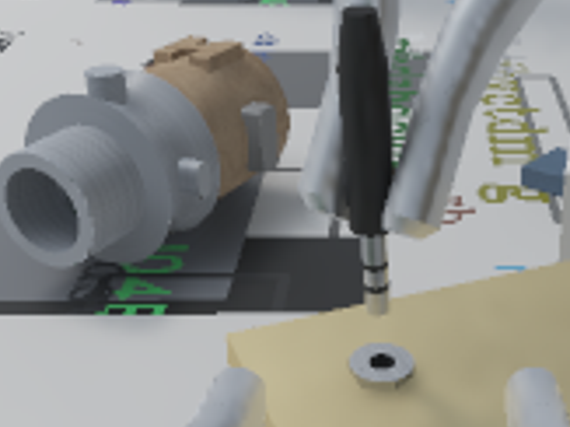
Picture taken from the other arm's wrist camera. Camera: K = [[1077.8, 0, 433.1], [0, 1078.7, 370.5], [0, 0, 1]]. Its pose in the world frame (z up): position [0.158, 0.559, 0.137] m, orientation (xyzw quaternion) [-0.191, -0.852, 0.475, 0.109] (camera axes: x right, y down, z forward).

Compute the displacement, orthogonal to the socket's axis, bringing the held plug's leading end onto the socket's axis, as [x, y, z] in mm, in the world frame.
[0.2, 2.1, -0.2]
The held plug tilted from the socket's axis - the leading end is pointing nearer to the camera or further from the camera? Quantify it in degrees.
2 degrees nearer
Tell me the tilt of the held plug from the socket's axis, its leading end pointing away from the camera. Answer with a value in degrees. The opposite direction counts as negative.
-2
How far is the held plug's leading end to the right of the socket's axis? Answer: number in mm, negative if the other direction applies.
-0.6
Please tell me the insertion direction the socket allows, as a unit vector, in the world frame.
[0.00, -0.11, -0.99]
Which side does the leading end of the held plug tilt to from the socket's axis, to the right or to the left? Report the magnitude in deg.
4 degrees right
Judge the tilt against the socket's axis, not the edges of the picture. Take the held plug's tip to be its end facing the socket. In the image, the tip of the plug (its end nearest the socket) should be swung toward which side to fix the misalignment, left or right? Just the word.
left
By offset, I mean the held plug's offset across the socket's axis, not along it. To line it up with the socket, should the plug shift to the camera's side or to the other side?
the camera's side
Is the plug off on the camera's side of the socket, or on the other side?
the other side
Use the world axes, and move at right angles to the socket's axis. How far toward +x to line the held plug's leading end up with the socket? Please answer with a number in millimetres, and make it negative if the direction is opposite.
0.2
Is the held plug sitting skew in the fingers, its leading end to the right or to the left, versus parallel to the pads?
Right
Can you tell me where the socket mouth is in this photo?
(381, 362)
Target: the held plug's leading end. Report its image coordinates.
(378, 312)
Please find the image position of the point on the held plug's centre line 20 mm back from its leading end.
(370, 185)
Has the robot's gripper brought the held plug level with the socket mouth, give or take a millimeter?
No
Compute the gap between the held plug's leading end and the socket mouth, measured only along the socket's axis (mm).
7.3
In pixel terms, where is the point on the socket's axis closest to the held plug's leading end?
(382, 321)
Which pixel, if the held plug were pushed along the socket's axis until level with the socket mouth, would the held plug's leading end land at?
(377, 353)
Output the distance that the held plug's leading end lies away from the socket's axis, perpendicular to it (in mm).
2.2
